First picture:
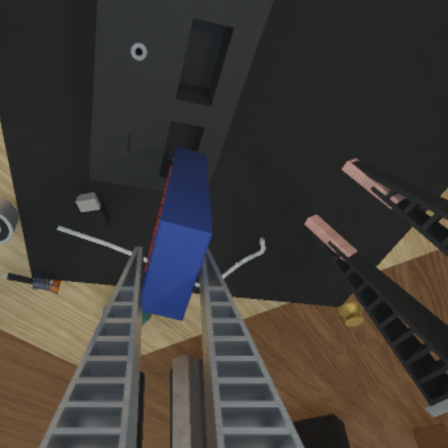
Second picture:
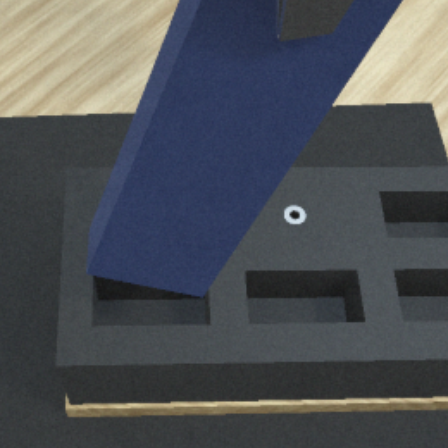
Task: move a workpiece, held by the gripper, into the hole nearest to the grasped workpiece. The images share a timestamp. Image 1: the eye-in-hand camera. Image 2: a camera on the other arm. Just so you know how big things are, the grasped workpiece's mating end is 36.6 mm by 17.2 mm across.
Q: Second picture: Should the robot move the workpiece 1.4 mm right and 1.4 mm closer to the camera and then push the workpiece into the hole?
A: No. That move goes the wrong way. Swing the workpiece's rear end 19° left and 7° closer to the camera, pivoting on its tip. Roll it 2° counterclockwise, as seen from its rear end. Shift the workpiece 1.4 mm right and 1.4 mm farther from the camera. Then push it straight in.

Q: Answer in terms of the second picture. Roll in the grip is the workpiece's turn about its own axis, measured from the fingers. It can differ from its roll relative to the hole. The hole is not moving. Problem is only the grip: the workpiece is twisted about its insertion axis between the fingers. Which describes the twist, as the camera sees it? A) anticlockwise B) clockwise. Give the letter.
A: B

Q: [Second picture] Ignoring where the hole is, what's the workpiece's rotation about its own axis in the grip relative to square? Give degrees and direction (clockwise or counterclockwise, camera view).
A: 14° clockwise
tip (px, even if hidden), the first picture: (182, 181)
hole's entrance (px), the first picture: (180, 153)
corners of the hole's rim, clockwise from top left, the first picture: (170, 121), (204, 127), (188, 181), (158, 176)
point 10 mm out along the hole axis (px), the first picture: (180, 163)
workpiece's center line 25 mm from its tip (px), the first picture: (181, 195)
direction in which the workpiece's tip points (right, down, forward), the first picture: [0.06, -0.51, 0.86]
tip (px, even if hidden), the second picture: (145, 264)
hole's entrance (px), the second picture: (151, 298)
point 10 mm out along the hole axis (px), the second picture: (150, 284)
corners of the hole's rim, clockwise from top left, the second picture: (93, 272), (207, 271), (210, 324), (91, 326)
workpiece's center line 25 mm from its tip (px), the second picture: (173, 212)
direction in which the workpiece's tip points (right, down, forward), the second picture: [-0.35, 0.53, 0.77]
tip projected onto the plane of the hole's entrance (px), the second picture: (147, 301)
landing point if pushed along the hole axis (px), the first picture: (182, 155)
